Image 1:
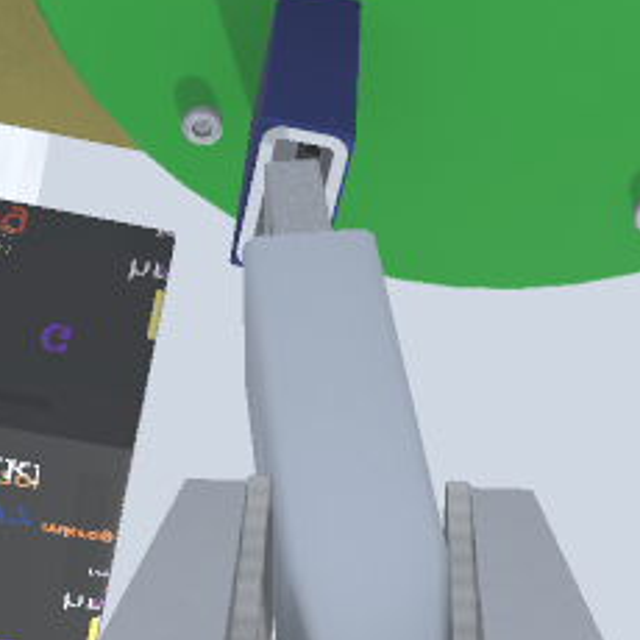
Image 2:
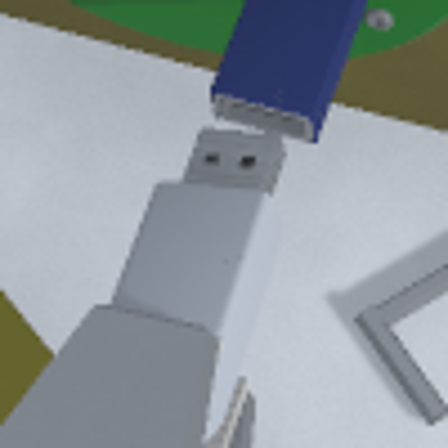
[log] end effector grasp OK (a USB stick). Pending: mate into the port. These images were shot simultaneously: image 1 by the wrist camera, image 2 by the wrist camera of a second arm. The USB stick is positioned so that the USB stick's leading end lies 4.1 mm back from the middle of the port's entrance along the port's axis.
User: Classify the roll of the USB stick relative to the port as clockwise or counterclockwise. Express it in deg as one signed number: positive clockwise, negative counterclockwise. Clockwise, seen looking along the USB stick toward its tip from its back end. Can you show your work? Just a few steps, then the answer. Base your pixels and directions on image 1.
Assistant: Across its tip, its midline runs from (264, 217) to (317, 213)
Matched to the port, that would run from (265, 213) to (317, 217)
So it's rolled about 11° counterclockwise
So: -11
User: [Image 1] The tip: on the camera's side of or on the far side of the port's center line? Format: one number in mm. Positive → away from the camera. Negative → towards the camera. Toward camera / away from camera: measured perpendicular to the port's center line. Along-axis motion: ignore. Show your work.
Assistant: Image 1: tip at (291, 215), port at (291, 203)
Image 2: tip at (243, 140), port at (262, 118)
Let g be the gap along the axis, d the offset away from image 1's camera, and s the offset to the right in image 1
s ≈ 0.1 mm
In image 1 it looks 1.0 mm out along the axis: 0.54 g + 0.84 d = 1.0
In image 2 it looks 3.8 mm out along the axis: 0.9 g - 0.15 d - 0.42 s = 3.8
Solving: g = 4.0 mm, d = -1.4 mm
So: -1.4
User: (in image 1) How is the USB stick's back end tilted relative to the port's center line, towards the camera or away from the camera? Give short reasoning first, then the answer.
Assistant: Tip at (291, 215)
30 mm back along its center line: (337, 485)
If it were straight, that would be at (267, 455)
The difference has a component of 28.5 px away from the camera
At about 10.94 px/mm, that's 28.5 / 10.94 = 2.6 mm
Its back end leans asin(2.6 / 30) = 5° that way, so its tip points towards the camera
So: away
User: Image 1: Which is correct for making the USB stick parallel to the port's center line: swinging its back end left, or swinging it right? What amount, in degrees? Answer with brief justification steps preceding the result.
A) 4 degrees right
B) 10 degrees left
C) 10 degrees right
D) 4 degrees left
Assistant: Tip at (291, 215)
30 mm back along its center line: (337, 485)
If it were straight, that would be at (267, 455)
The difference has a component of 73.6 px right
At about 14.47 px/mm, that's 73.6 / 14.47 = 5.1 mm
Its back end leans asin(5.1 / 30) = 10° that way, so its tip points left
So: B
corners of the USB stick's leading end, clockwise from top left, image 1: (263, 160), (318, 157), (316, 267), (265, 271)
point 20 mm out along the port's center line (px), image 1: (276, 345)
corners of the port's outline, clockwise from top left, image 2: (219, 98), (304, 120), (305, 138), (222, 115)
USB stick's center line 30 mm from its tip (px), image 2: (183, 312)
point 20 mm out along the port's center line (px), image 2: (216, 240)
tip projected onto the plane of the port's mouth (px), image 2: (253, 116)
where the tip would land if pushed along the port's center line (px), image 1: (293, 189)
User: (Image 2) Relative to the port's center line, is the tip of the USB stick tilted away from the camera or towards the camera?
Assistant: away
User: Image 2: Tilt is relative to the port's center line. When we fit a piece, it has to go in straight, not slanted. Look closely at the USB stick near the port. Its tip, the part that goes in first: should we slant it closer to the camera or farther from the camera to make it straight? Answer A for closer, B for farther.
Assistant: A
